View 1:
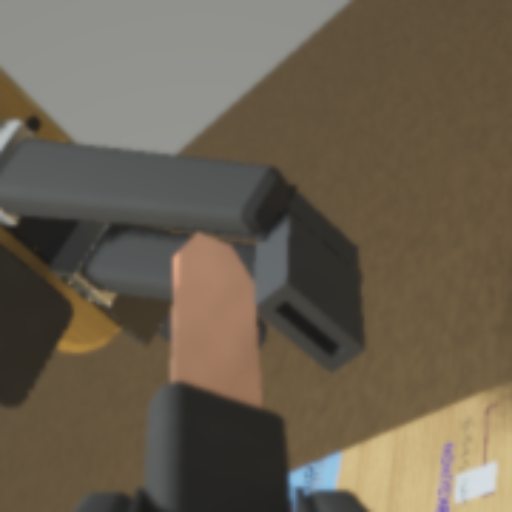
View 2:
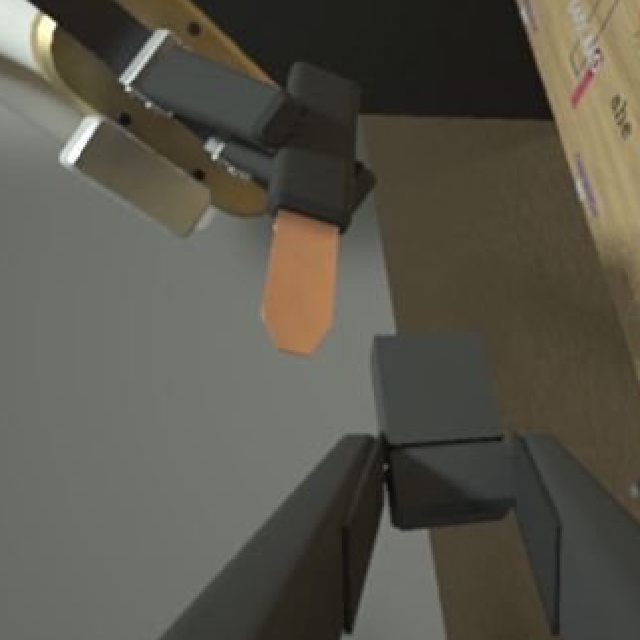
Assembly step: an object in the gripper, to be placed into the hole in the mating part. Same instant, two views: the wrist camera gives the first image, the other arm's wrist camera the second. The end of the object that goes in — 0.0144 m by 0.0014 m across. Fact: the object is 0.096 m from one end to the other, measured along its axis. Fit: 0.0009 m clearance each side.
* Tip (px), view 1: (213, 240)
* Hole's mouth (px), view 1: (309, 329)
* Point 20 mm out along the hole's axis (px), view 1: (309, 402)
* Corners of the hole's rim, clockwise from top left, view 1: (273, 309), (285, 300), (344, 349), (331, 358)
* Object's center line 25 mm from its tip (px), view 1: (215, 341)
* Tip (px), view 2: (292, 352)
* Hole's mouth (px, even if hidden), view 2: (423, 346)
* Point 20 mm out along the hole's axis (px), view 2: (409, 273)
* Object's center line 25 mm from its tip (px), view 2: (303, 260)
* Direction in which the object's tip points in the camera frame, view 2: [0.04, 0.82, -0.58]
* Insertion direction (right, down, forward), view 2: [0.17, 0.82, -0.55]
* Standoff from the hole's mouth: 0.9 mm
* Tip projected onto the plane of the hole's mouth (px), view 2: (293, 356)
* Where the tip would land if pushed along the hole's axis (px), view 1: (214, 237)

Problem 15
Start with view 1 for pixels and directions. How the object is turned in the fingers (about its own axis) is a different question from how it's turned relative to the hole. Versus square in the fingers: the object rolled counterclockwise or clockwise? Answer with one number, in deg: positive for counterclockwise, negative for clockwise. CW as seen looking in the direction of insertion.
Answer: -28.2

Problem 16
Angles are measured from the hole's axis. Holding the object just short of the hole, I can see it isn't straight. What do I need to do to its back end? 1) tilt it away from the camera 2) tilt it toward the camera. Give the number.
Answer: 2

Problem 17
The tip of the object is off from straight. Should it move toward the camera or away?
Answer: away

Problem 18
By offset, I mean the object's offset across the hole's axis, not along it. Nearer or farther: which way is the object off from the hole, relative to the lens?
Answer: Nearer

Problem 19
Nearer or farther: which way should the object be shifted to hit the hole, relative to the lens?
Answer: Farther

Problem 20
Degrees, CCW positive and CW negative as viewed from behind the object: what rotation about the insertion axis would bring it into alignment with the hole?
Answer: -15.2°

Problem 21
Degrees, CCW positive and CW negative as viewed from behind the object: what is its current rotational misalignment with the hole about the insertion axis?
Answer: 15.2°

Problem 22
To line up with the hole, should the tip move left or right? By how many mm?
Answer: 18.4 mm right

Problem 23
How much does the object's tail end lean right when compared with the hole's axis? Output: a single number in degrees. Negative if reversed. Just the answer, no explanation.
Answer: 5.6

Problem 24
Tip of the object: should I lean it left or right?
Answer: Right.

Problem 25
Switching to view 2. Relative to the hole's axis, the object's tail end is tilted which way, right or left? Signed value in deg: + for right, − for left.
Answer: 7.6

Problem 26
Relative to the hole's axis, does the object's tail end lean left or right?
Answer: Right

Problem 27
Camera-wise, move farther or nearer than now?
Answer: Farther

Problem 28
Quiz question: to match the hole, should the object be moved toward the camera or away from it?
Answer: Away from it
